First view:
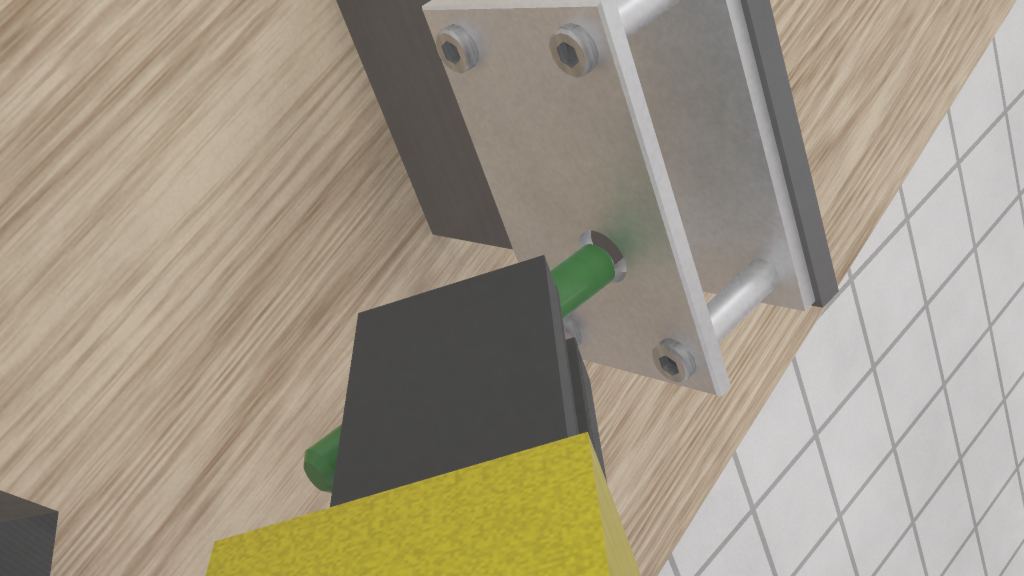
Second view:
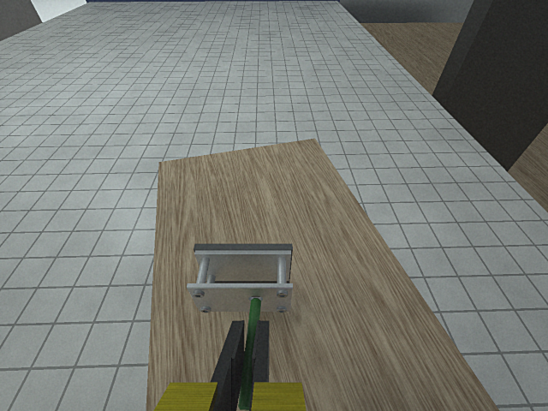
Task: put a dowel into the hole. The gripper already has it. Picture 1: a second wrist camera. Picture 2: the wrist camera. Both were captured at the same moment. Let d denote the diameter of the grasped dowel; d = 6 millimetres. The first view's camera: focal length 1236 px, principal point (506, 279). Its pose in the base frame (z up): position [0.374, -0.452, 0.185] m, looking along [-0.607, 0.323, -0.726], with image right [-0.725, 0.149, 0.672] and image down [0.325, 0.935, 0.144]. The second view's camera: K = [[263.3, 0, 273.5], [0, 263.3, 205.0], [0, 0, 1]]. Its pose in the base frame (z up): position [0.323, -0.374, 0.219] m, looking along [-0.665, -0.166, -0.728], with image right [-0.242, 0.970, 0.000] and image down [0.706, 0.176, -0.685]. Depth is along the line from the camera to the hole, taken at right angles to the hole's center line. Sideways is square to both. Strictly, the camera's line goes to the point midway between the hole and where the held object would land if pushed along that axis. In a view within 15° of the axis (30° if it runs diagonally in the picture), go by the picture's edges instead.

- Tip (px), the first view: (602, 260)
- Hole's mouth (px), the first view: (602, 256)
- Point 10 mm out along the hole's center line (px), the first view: (553, 298)
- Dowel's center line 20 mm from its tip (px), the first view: (499, 338)
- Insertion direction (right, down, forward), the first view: [0.67, -0.54, 0.51]
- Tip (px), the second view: (256, 299)
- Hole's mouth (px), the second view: (255, 298)
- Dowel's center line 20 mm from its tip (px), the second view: (252, 337)
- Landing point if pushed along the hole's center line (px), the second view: (256, 298)
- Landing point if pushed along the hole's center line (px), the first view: (603, 259)

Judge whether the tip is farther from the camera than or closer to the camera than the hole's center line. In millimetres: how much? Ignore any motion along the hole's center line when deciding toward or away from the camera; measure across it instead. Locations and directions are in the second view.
0 mm

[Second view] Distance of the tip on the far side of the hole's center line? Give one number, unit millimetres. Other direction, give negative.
0

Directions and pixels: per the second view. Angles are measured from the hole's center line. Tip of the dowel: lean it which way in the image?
Left
